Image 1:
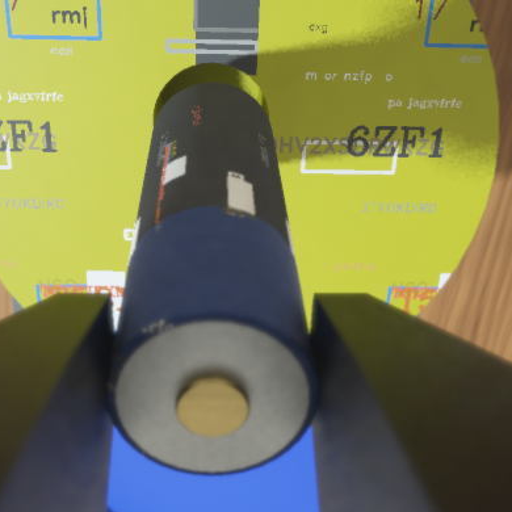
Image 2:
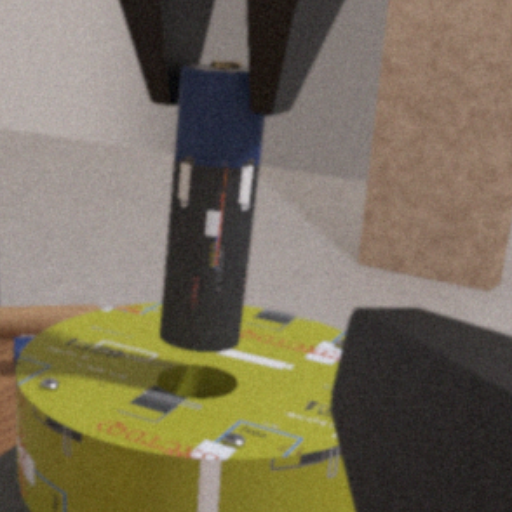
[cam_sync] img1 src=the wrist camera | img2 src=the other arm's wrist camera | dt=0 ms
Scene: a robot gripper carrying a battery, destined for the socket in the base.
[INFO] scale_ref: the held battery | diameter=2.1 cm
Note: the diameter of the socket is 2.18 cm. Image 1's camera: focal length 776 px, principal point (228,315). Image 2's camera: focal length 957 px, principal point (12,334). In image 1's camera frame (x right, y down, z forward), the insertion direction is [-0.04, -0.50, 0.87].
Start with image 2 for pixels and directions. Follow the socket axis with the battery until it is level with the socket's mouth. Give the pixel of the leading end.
(196,381)

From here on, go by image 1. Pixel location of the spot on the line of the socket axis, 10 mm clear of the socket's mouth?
(212,138)

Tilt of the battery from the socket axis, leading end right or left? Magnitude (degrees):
1.2 deg right

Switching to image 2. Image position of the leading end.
(198,339)

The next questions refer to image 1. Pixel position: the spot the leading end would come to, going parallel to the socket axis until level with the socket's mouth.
(211,122)

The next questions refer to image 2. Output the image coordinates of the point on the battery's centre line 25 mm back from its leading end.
(207,248)

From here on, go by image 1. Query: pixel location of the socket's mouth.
(211,122)

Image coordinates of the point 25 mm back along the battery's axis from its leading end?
(212,204)

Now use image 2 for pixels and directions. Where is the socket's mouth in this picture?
(196,381)

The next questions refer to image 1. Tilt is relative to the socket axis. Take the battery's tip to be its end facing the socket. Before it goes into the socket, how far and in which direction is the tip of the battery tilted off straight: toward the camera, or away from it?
3.4° toward the camera

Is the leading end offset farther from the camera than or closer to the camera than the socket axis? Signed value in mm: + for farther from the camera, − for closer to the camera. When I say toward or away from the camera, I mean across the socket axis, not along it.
0

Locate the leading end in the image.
(212,142)

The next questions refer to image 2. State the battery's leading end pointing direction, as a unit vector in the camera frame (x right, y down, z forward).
[-0.03, 0.94, 0.35]

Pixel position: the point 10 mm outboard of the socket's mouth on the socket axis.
(198,347)

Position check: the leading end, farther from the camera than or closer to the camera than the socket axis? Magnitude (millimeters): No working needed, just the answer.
0 mm
